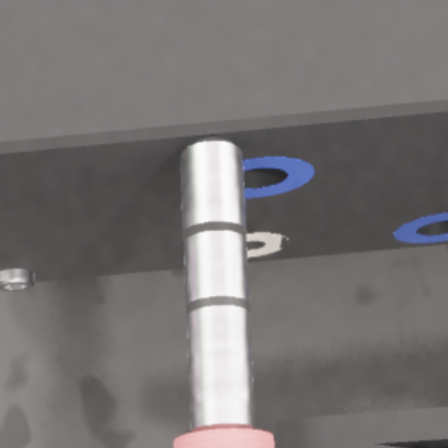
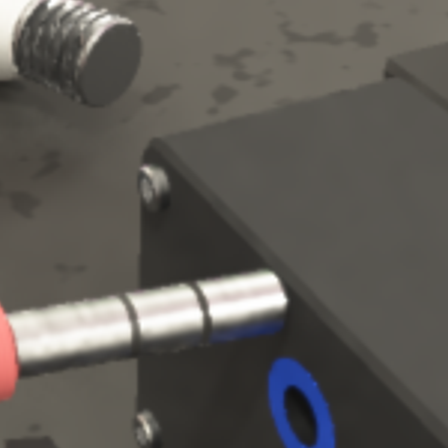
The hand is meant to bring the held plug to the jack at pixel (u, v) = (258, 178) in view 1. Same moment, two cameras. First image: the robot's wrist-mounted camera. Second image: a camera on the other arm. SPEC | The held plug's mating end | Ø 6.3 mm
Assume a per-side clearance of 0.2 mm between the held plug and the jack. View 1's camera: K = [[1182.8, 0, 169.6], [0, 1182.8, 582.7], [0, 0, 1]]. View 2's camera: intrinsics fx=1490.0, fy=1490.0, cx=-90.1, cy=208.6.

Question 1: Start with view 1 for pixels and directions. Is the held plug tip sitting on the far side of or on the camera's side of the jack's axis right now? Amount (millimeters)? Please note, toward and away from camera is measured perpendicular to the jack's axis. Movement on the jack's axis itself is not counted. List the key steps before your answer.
View 1: tip at (210, 147), jack at (258, 178)
View 2: tip at (277, 299), jack at (300, 416)
Let g be the gap along the axis, d the offset away from view 1's camera, and s the offset to the right in view 1
s ≈ -4.7 mm
In view 1 it looks -3.5 mm out along the axis: 0.95 g + 0.33 d + 0.01 s = -3.5
In view 2 it looks -11.7 mm across the axis (down is positive): 0.72 d + 0.69 s = -11.7
Solving: g = 0.4 mm, d = -11.7 mm
So: camera's side, 11.7 mm

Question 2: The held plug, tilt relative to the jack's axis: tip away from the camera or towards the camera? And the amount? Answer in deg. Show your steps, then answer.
Tip at (210, 147)
20 mm back along its center line: (219, 340)
If it were straight, that would be at (227, 344)
The difference has a component of 3.8 px towards the camera
At about 2.1 px/mm, that's 3.8 / 2.1 = 1.8 mm
Its tail end leans asin(1.8 / 20) = 5° that way, so its tip points away from the camera
So: away, 5°

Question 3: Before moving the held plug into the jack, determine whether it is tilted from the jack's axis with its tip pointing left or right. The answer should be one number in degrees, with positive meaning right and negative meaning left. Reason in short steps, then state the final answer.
Tip at (210, 147)
20 mm back along its center line: (219, 340)
If it were straight, that would be at (227, 344)
The difference has a component of 7.5 px left
At about 10.04 px/mm, that's 7.5 / 10.04 = 0.7 mm
Its tail end leans asin(0.7 / 20) = 2° that way, so its tip points right
So: 2

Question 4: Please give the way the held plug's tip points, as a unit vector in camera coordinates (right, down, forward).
[-0.04, -0.99, 0.10]

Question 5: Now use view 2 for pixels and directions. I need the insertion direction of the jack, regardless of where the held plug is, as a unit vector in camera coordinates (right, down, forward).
[0.94, -0.24, 0.24]

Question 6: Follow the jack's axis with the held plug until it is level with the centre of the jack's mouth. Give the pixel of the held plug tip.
(281, 298)

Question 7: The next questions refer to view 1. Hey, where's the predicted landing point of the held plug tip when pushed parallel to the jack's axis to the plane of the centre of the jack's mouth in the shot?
(210, 143)

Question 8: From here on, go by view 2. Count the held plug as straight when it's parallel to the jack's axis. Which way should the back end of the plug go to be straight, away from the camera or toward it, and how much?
Away from the camera, 2 degrees.

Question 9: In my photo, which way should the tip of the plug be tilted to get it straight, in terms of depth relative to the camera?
Toward the camera

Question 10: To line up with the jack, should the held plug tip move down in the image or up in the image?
down

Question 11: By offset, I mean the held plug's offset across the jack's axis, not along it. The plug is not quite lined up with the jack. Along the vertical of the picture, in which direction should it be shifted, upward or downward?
Downward
